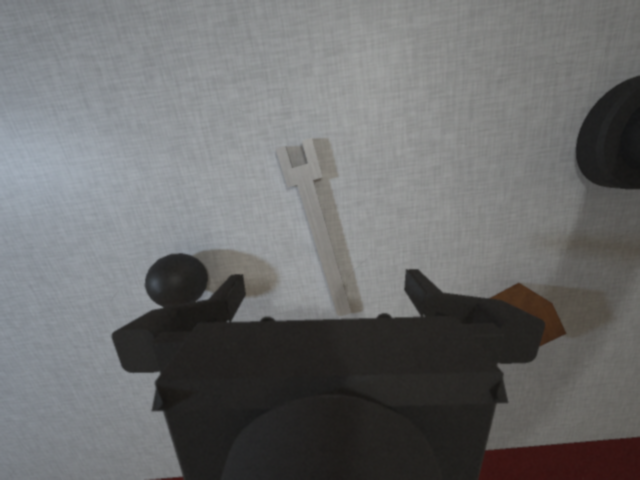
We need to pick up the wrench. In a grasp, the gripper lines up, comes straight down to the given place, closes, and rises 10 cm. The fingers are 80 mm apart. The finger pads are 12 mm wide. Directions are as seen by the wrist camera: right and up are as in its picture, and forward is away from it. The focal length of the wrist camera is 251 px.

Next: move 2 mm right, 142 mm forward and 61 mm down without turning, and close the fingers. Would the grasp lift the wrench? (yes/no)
no
